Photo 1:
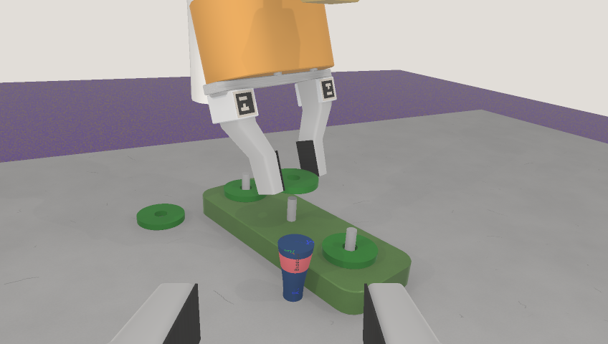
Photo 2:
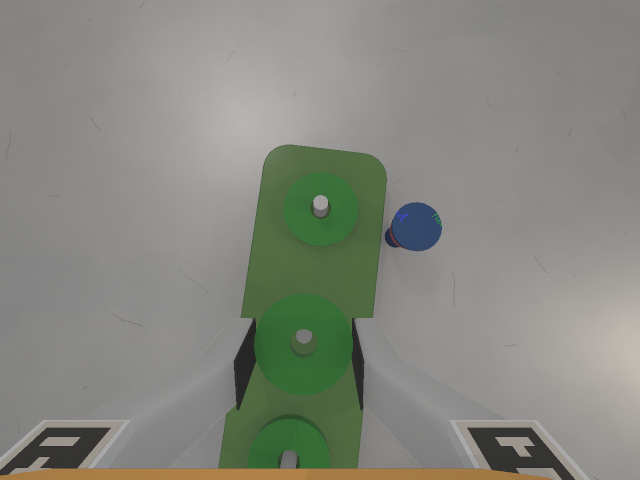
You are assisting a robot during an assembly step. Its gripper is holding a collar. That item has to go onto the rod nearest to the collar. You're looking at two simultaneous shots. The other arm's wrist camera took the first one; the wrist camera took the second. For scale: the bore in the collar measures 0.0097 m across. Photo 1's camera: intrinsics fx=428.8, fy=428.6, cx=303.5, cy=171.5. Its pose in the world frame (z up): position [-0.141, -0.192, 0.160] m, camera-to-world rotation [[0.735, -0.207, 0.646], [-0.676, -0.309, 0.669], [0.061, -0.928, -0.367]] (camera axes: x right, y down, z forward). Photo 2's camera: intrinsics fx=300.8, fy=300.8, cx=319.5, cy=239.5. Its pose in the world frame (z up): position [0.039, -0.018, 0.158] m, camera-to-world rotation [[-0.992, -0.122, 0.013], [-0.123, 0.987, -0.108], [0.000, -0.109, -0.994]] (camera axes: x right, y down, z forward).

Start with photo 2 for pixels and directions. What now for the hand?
It's lined up and straight, so push it straight on.
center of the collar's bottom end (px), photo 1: (293, 183)
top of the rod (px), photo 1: (292, 198)
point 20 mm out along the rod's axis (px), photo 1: (293, 171)
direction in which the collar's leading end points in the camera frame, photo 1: [-0.06, 0.93, 0.37]
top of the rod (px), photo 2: (304, 335)
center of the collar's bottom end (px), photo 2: (304, 340)
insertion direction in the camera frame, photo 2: [0.00, 0.11, 0.99]
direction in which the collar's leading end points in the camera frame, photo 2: [0.00, 0.11, 0.99]
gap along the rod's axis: 11.1 mm
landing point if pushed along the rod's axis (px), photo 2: (305, 334)
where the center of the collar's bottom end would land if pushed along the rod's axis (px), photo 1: (292, 198)
